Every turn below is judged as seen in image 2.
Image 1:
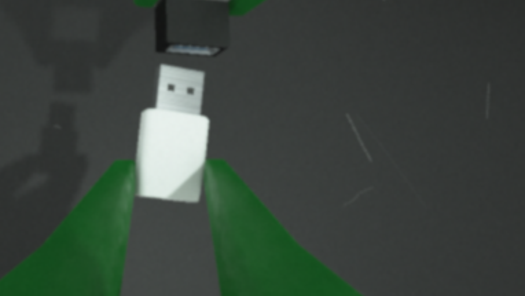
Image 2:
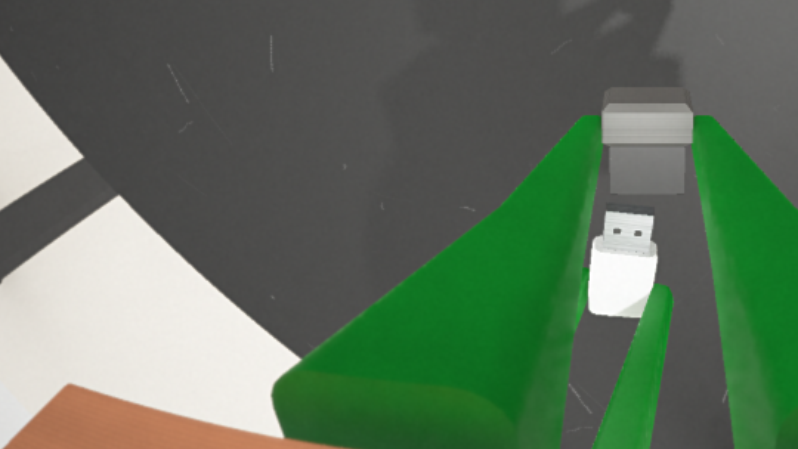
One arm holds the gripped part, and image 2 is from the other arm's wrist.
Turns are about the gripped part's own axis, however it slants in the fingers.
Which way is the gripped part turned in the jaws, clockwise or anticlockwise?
Anticlockwise
